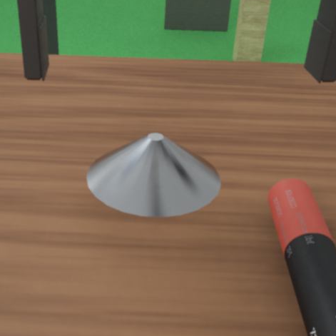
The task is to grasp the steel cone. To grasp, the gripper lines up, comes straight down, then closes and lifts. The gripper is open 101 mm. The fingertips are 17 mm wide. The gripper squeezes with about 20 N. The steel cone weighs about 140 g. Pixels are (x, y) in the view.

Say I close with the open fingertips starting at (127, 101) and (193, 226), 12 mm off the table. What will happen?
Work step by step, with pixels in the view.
Way in: clear.
The fingers overlap it by 7 mm from their tips.
They meet a corner or a slope.
That's too steep for friction to hold.
Answer: It slips out of the fingers as they lift.
